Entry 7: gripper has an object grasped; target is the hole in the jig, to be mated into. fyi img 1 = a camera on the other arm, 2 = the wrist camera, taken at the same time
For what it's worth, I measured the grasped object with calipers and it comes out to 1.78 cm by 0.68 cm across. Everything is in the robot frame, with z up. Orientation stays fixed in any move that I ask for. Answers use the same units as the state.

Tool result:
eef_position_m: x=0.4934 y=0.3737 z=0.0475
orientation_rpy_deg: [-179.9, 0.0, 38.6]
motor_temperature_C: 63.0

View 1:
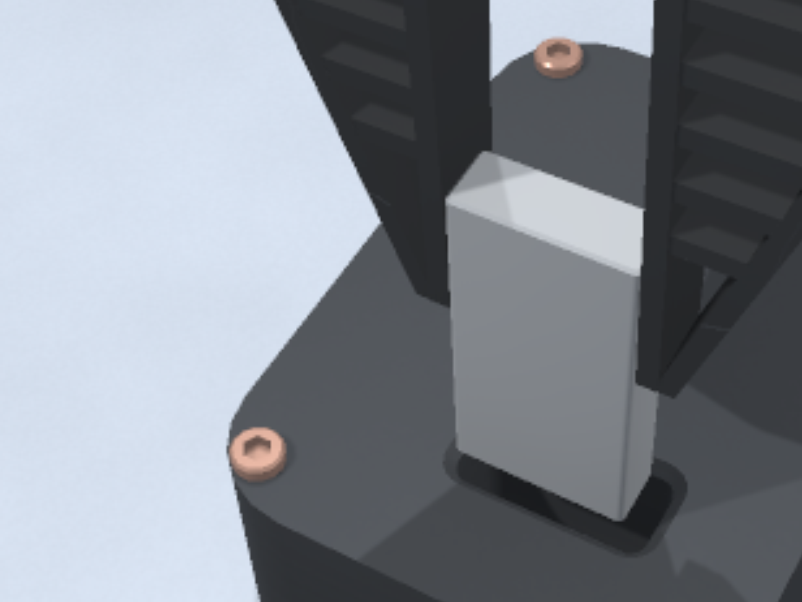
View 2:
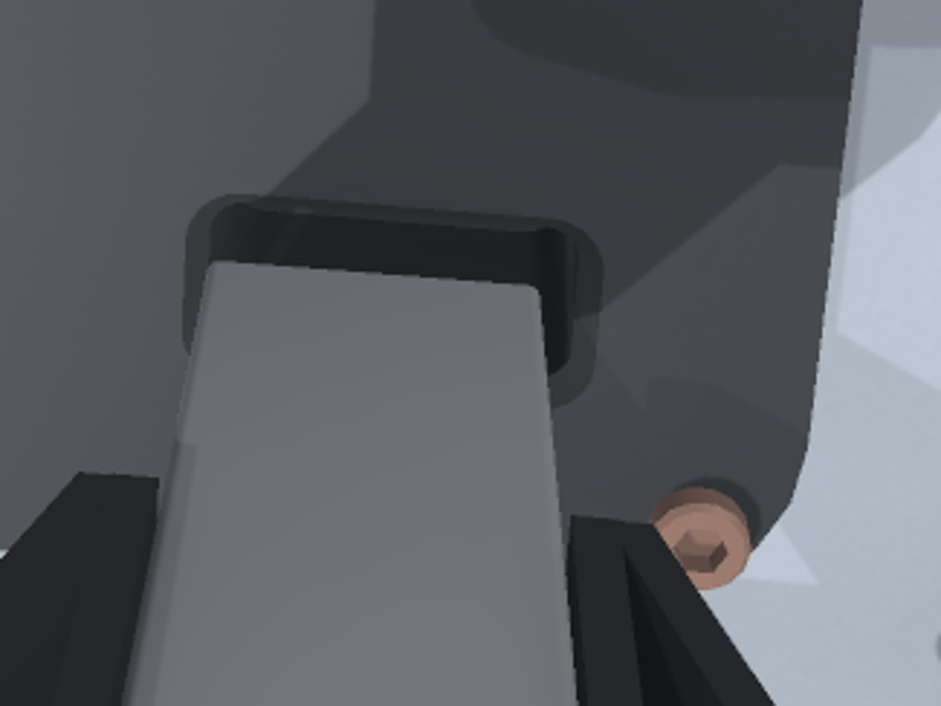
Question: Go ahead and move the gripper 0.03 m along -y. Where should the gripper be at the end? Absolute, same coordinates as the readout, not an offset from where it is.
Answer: x=0.4934 y=0.3437 z=0.0475
